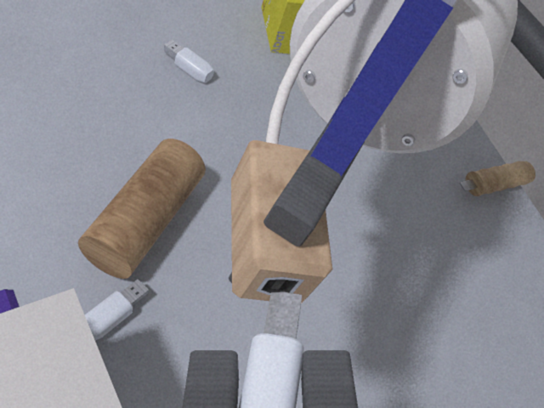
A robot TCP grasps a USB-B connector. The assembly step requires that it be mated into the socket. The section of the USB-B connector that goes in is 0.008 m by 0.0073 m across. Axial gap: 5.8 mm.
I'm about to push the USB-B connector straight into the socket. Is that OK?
No. Swing the USB-B connector's tail end 12 degrees right and 4 degrees farther from the camera, pivoting on its leading end. Twist it 19 degrees clockwise, as seen from its tail end. Shift the USB-B connector 1.6 mm left and 4.3 mm farther from the camera. Then slide it straight in.
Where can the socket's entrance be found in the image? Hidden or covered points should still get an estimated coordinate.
[278, 286]
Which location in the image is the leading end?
[286, 300]
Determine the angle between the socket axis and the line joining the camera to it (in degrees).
64
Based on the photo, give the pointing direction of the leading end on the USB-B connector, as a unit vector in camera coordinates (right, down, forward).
[0.17, -0.78, 0.61]
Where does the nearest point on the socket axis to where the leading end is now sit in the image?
[280, 307]
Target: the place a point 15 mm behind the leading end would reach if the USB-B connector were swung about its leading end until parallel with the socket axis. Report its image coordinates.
[290, 361]
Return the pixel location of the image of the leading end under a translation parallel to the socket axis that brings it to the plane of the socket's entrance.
[284, 278]
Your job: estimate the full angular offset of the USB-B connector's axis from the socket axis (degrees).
13
